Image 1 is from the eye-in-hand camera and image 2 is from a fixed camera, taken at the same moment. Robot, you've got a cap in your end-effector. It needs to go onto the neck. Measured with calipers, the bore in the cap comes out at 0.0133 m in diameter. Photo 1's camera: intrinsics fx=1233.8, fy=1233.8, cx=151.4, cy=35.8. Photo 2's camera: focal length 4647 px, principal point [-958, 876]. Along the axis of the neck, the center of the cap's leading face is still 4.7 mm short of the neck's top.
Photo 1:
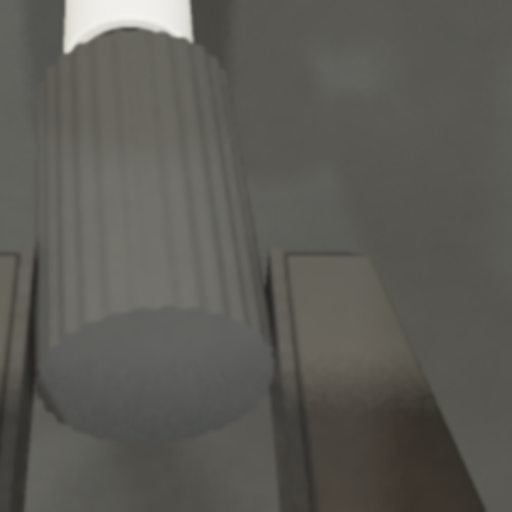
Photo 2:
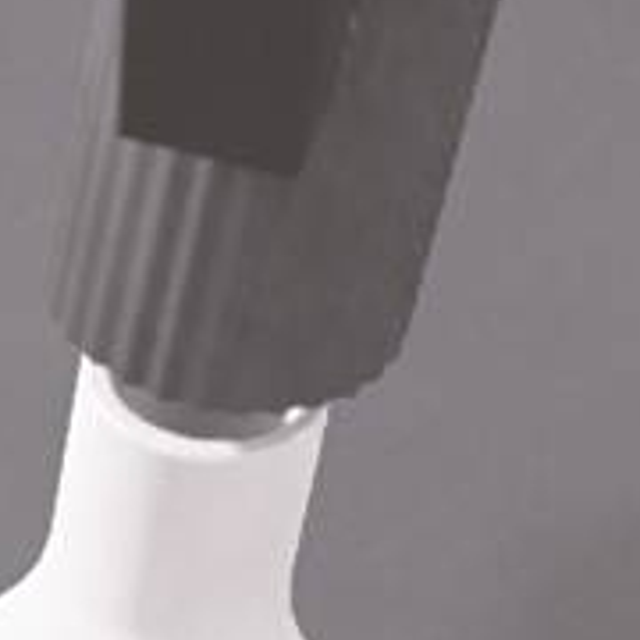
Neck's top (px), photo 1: [128, 67]
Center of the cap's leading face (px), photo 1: [133, 102]
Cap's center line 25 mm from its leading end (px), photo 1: [152, 335]
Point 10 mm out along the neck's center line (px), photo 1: [130, 143]
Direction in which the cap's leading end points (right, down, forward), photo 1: [-0.07, -0.66, 0.75]
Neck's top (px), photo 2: [207, 374]
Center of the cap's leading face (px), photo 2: [224, 297]
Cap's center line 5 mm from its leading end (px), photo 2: [243, 217]
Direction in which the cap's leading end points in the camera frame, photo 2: [0.00, 0.69, 0.73]
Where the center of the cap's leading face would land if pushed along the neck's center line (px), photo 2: [209, 370]
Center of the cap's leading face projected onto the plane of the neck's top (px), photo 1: [132, 67]

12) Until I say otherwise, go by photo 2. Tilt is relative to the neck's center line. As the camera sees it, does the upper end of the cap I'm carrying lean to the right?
Yes

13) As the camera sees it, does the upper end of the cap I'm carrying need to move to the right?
No

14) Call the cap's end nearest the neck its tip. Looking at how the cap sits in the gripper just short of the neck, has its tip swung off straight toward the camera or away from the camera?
Its tip has swung 2° toward the camera.

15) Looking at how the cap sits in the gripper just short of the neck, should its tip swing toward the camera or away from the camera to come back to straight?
Its tip should swing 2° away from the camera.

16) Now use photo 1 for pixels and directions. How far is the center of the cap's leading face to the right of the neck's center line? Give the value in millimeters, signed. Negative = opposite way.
+0.4

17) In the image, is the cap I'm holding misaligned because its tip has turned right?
No
